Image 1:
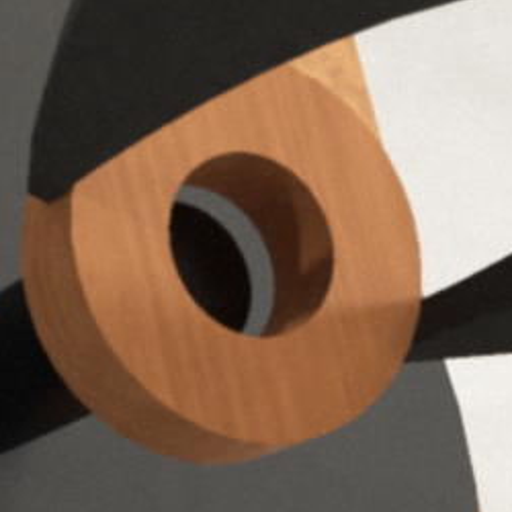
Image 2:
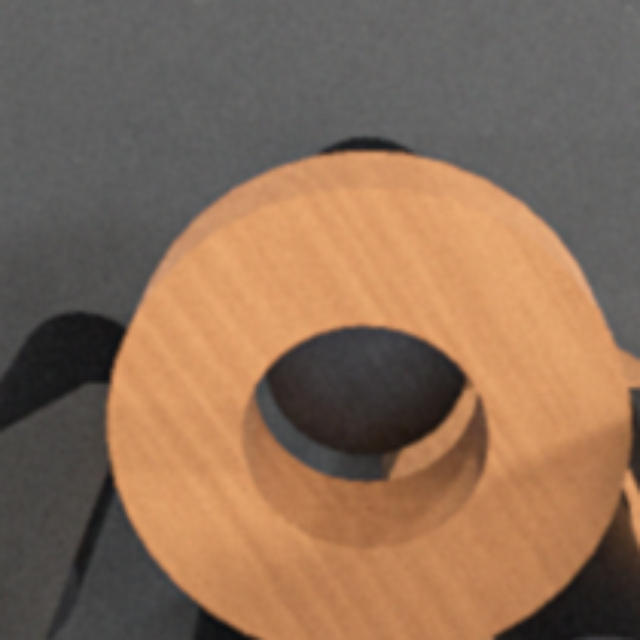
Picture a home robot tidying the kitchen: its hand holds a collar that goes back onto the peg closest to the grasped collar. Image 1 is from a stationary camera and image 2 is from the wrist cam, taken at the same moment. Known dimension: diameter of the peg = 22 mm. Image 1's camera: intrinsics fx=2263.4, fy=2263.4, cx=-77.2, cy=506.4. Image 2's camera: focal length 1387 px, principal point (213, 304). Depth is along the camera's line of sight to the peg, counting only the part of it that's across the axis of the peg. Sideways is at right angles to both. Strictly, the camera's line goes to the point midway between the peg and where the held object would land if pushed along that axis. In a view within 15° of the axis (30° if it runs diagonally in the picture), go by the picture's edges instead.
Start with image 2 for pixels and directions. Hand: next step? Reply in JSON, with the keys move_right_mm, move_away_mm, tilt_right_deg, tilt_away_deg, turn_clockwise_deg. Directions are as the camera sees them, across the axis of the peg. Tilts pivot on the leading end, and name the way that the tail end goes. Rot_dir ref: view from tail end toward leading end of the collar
{"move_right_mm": 0.1, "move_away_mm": -0.2, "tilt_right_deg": 0, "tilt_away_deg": 0, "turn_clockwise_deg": 0}
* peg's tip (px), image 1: (178, 282)
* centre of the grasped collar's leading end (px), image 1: (194, 274)
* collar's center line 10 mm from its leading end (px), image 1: (235, 253)
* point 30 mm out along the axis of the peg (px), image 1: (304, 215)
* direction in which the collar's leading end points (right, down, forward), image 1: [-0.39, 0.17, 0.90]
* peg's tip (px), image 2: (365, 363)
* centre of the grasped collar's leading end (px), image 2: (364, 382)
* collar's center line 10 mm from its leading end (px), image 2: (364, 422)
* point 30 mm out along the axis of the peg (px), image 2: (366, 492)
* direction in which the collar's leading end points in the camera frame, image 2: [0.10, -0.34, 0.93]
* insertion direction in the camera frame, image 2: [0.10, -0.34, 0.94]
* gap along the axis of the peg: 5 mm
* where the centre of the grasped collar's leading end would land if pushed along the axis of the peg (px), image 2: (364, 365)
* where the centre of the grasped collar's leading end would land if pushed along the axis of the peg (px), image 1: (177, 283)

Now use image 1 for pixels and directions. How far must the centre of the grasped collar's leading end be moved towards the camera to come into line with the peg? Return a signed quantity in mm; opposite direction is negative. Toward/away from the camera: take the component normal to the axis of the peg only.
0
